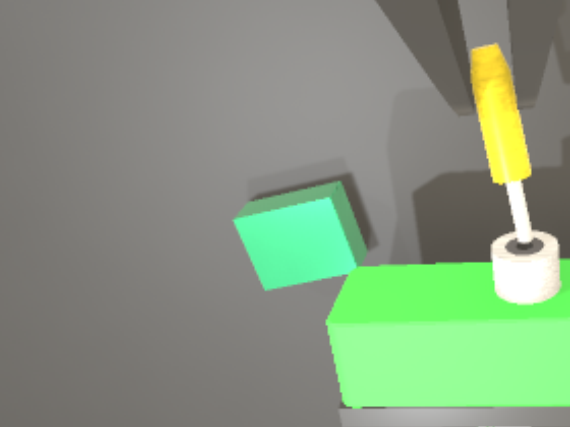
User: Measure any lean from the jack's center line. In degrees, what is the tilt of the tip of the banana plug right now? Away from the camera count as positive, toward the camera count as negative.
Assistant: -8°
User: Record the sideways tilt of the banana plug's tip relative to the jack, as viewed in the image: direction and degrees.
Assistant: Right, 8°
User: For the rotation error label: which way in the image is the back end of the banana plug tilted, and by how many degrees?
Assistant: Left, 8°
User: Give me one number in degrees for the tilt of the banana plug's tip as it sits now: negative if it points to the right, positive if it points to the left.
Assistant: -8°
